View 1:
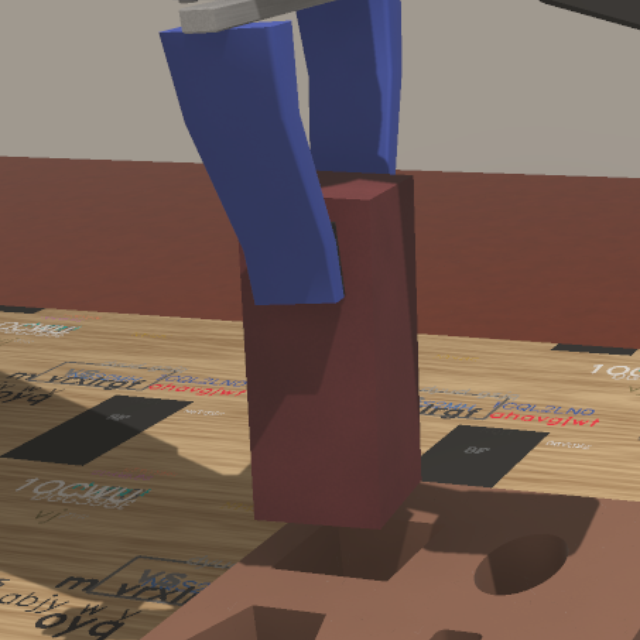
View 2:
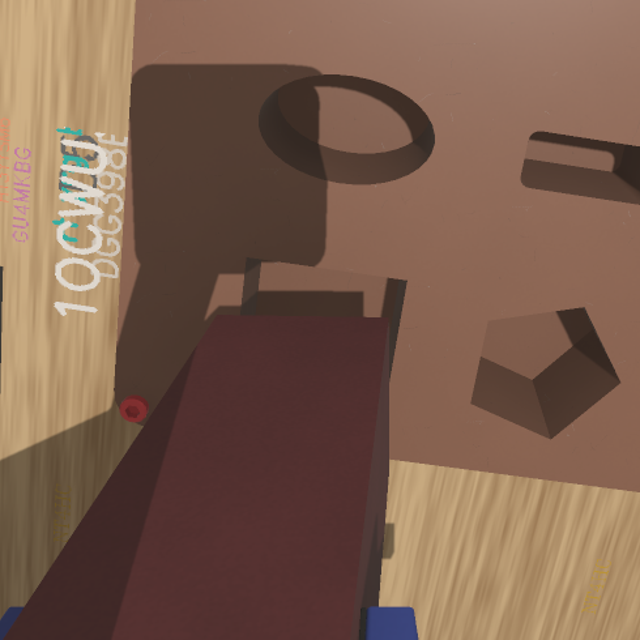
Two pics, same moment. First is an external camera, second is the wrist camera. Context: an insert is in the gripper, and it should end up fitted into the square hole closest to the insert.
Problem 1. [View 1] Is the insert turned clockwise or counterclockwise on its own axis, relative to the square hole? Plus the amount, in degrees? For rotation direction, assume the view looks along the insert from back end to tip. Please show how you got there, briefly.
Across its tip, its midline runs from [280, 495] to [401, 503]
Matched to the square hole, that would run from [285, 491] to [397, 507]
So it's rolled about 9° counterclockwise
Final answer: counterclockwise, 9 deg

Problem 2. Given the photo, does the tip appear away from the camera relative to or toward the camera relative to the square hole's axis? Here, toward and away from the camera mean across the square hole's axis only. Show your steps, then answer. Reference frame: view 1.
View 1: tip at [340, 499], square hole at [360, 546]
View 2: tip at [305, 393], square hole at [317, 340]
Let g be the gap along the axis, d the offset away from view 1's camera, and s the offset to the right in view 1
s ≈ -4.2 mm
In view 1 it looks 14.5 mm out along the axis: 0.91 g + 0.42 d = 14.5
In view 2 it looks -0.1 mm across the axis (right is positive): -0.82 d - 0.58 s = -0.1
Solving: g = 14.5 mm, d = 3.1 mm
Final answer: away

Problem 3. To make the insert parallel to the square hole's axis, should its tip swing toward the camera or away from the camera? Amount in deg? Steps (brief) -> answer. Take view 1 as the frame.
If it were straight, the insert would be seen about 67° from end-on
It's seen about 67° from end-on
Its back end leans 67 - 67 = 0°
Final answer: 0 deg

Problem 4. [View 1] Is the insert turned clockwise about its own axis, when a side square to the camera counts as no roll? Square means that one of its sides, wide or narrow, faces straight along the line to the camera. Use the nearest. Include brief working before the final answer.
Across its tip, its midline runs from [280, 495] to [401, 503]
Square to the camera, that would run from [275, 504] to [405, 494]
So it's rolled about 22° clockwise
Final answer: yes

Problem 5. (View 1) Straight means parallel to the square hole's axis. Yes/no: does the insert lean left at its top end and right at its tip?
no

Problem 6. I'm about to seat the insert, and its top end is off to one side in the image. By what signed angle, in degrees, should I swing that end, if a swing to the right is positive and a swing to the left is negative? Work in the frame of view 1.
-4°

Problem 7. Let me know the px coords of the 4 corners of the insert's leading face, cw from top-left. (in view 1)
[254, 520], [304, 472], [421, 480], [380, 529]

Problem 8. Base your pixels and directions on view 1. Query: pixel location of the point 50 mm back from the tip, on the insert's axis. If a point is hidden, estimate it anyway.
[334, 339]

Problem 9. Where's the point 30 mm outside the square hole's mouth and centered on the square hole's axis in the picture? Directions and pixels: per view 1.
[350, 453]

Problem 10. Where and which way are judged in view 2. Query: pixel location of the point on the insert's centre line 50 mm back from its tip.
[252, 565]

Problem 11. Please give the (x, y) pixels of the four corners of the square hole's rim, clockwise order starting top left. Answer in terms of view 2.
[246, 257], [407, 280], [383, 417], [231, 397]

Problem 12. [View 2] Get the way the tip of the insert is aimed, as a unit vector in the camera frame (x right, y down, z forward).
[0.03, -0.23, 0.97]

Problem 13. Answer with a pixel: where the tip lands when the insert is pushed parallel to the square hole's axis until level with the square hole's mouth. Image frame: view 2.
[312, 359]

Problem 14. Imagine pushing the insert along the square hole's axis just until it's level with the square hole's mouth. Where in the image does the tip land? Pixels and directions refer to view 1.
[345, 543]

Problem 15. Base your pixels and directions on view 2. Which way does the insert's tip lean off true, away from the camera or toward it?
Away

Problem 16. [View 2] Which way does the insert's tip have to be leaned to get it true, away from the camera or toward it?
Toward
